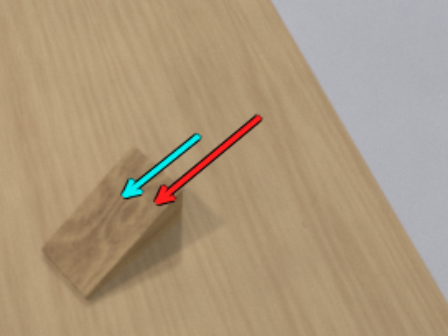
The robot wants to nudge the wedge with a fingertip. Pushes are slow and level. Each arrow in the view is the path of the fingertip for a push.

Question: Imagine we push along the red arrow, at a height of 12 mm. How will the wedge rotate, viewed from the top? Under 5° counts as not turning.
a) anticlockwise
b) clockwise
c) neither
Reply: b
